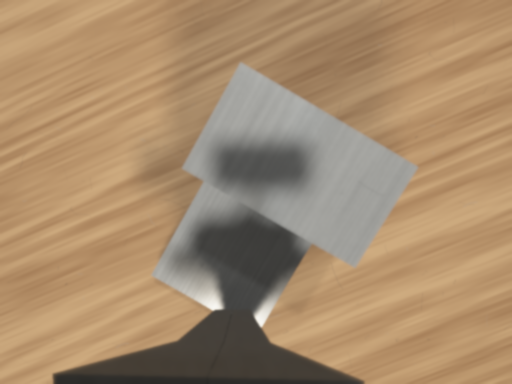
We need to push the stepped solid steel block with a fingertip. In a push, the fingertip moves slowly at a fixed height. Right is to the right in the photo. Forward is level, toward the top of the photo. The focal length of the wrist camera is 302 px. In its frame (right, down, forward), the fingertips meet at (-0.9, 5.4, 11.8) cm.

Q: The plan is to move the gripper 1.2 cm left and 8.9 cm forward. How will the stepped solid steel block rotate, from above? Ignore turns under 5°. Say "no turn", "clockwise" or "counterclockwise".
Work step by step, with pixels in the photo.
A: The push goes from (232, 330) to (199, 96).
In the photo, it goes mostly up.
The center of mass is at (275, 189).
The push's line passes left of the center of mass.
Pushing up, left of the center of mass, turns it clockwise.
Answer: clockwise

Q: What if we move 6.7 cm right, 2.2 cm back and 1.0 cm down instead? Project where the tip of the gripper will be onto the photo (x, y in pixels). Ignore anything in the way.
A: (391, 368)

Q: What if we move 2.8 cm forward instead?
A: (232, 260)

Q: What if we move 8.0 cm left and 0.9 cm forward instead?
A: (28, 307)

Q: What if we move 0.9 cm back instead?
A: (232, 353)
